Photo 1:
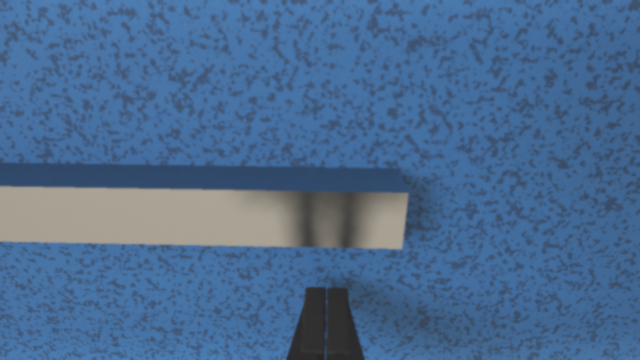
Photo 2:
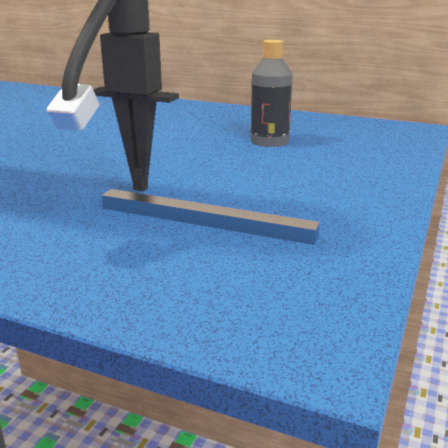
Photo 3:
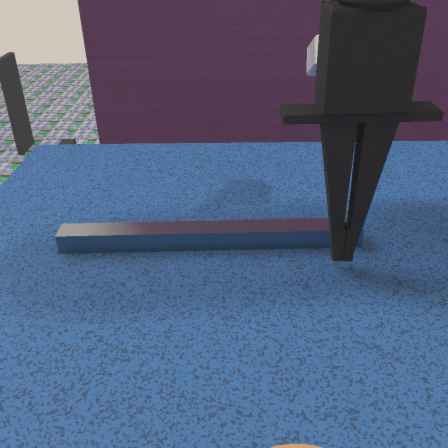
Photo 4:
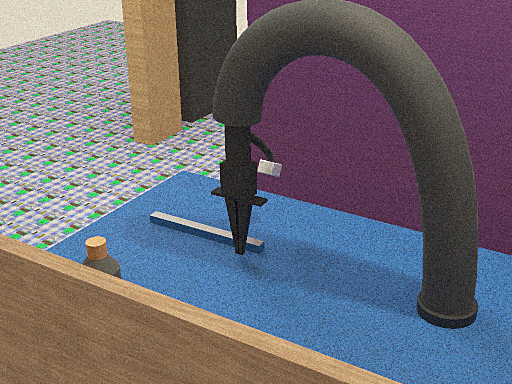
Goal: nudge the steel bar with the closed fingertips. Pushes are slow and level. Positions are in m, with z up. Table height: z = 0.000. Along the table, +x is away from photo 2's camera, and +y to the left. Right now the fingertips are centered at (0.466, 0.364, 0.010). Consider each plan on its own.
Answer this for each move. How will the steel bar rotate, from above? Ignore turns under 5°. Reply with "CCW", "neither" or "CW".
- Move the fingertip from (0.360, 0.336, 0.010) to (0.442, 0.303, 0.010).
CW
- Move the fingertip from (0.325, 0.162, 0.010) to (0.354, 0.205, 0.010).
neither
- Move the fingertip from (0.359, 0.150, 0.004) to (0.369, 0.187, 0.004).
neither
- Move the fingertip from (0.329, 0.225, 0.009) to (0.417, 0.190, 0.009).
CCW
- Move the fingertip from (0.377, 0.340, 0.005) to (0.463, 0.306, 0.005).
CW
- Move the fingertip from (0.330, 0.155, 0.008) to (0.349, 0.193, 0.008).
neither
